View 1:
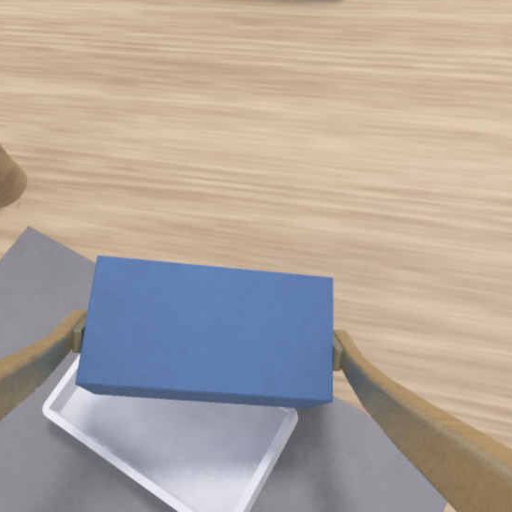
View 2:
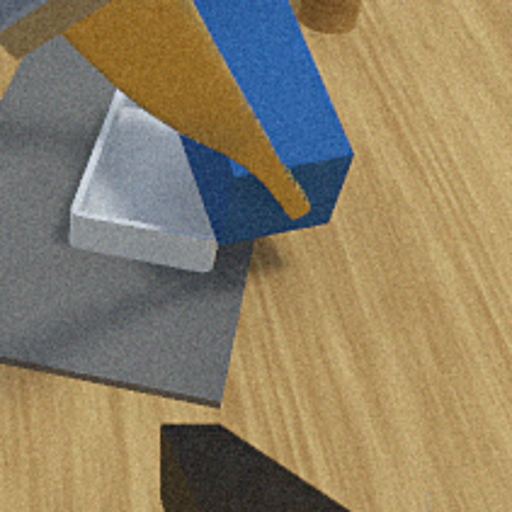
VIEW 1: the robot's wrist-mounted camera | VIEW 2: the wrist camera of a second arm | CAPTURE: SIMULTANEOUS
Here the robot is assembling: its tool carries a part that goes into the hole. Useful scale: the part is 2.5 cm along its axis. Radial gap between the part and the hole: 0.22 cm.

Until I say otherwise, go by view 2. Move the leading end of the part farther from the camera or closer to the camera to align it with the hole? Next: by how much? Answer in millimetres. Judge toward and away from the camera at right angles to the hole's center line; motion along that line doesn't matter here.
4.6 mm farther
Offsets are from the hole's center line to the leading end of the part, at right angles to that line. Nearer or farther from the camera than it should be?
nearer
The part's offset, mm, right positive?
17.2 mm
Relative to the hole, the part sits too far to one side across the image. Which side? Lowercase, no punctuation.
right
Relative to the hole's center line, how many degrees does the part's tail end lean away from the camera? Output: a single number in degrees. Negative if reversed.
-16.9
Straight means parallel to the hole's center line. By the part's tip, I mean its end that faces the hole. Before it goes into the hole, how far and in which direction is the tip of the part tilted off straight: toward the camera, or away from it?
16.9° away from the camera
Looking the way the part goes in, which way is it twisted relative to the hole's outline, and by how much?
Counterclockwise, 27.7°
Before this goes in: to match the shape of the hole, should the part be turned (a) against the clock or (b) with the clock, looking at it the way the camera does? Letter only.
b
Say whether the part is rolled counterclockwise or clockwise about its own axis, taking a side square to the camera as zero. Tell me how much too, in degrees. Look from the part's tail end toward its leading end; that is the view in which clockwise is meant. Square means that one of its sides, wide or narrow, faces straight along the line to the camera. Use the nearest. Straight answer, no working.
27.8° counterclockwise
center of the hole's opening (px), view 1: [164, 409]
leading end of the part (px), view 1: [207, 347]
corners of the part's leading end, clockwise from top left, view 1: [111, 287], [307, 304], [305, 408], [94, 394]
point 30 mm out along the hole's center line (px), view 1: [122, 382]
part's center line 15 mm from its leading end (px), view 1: [210, 336]
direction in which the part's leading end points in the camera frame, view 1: [-0.13, 0.35, 0.93]
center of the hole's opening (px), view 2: [165, 154]
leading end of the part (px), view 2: [240, 147]
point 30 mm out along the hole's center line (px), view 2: [180, 41]
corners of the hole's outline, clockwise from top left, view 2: [126, 84], [242, 105], [210, 235], [78, 210]
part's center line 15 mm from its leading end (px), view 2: [250, 104]
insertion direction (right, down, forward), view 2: [-0.05, 0.66, 0.75]
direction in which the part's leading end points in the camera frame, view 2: [-0.02, 0.42, 0.91]
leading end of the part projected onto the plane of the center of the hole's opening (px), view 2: [234, 176]
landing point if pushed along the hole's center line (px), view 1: [214, 355]
